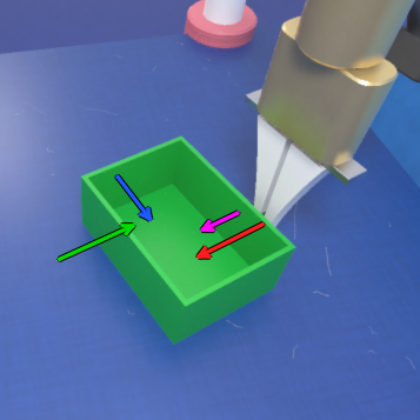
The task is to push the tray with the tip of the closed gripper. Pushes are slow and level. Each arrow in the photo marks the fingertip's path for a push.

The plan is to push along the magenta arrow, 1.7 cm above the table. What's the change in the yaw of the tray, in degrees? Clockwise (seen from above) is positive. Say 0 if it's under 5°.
0
